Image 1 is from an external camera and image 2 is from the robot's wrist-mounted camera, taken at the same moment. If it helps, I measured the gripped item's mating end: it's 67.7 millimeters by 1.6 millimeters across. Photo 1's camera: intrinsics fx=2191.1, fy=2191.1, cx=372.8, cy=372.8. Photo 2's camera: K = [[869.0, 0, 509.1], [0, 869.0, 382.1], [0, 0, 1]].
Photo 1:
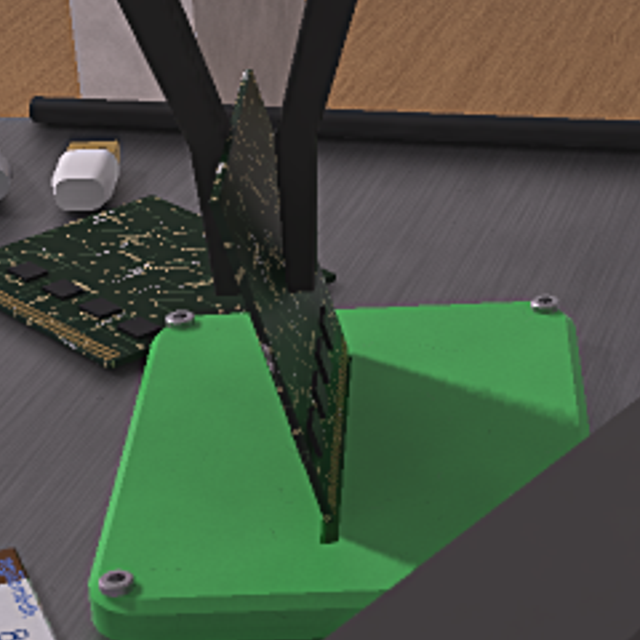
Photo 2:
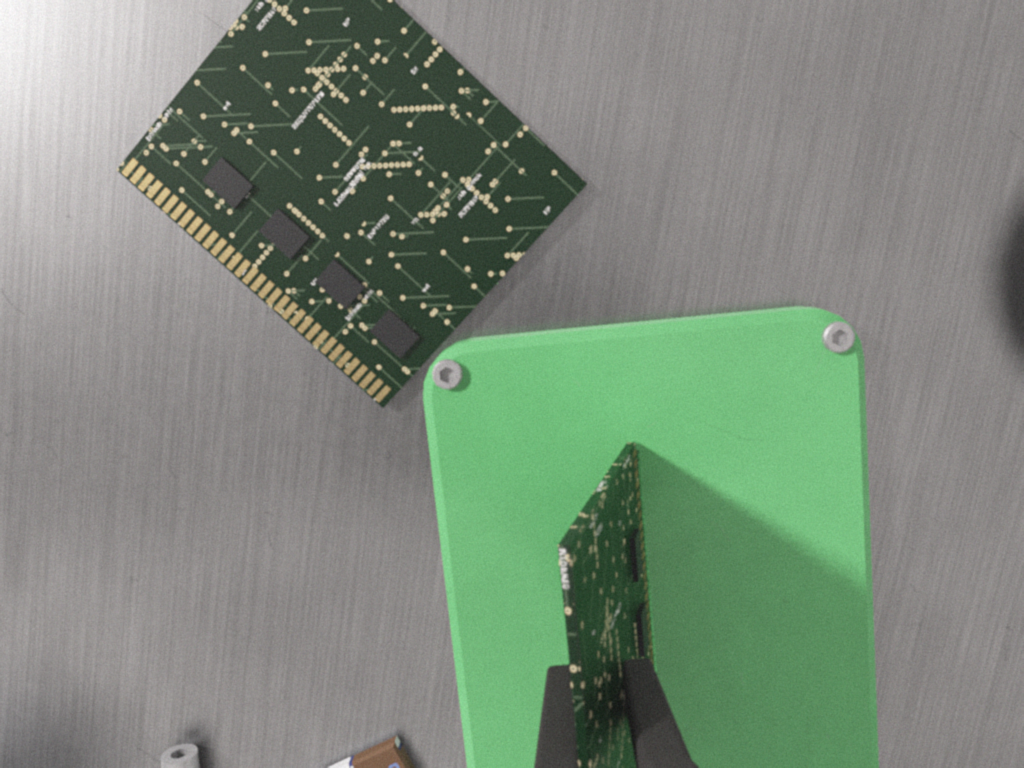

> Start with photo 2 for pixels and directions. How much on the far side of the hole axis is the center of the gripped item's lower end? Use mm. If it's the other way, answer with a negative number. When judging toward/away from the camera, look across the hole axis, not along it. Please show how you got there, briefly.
Photo 2: leading end at (645, 611), hole at (645, 621)
Photo 1: leading end at (338, 430), hole at (337, 442)
Let g be the gap along the axis, d the offset away from photo 2's camera, and s the offset to the right in photo 2
s ≈ 0.6 mm
In photo 2 it looks -1.7 mm out along the axis: 0.43 g + 0.9 d = -1.7
In photo 1 it looks 2.2 mm out along the axis: 0.88 g - 0.47 d + 0.05 s = 2.2
Solving: g = 1.2 mm, d = -2.4 mm
Final answer: -2.4

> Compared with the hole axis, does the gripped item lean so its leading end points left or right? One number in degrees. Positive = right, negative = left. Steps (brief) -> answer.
Leading end at (645, 611)
50 mm back along its center line: (598, 757)
If it were straight, that would be at (687, 765)
The difference has a component of 84.3 px left
At about 7.19 px/mm, that's 84.3 / 7.19 = 11.7 mm
Its rear end leans asin(11.7 / 50) = 14° that way, so its leading end points right
Final answer: 14

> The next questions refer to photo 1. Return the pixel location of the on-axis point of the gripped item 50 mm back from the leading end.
(247, 175)

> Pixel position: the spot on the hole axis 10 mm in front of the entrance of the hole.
(333, 392)

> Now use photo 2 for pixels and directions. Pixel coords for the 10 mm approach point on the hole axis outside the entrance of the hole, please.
(651, 644)

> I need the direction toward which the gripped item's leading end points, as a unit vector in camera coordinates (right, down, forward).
[0.28, -0.16, 0.95]

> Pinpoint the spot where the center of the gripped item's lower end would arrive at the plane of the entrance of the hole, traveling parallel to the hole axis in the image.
(645, 608)

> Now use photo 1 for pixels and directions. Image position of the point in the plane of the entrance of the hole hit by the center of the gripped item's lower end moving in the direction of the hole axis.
(338, 435)
